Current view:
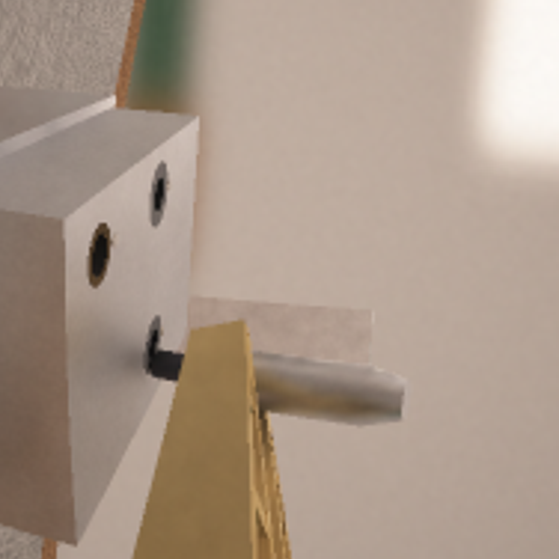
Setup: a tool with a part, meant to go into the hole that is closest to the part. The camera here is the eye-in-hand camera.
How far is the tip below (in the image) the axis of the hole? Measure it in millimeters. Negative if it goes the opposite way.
3.4
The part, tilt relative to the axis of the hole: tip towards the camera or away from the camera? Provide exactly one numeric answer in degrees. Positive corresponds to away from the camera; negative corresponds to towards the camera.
20.2
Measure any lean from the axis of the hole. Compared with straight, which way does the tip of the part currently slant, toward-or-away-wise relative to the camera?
Away from the camera
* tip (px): (154, 363)
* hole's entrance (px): (152, 344)
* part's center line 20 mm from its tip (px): (250, 379)
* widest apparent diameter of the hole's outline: 31 px
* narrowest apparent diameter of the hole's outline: 7 px
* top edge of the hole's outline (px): (155, 329)
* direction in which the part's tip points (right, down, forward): [-0.87, 0.00, 0.49]
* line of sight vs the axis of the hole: 77.4°
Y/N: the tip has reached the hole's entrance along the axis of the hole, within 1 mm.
yes
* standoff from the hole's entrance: 0.8 mm
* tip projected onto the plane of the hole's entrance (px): (150, 362)
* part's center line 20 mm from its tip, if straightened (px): (260, 379)
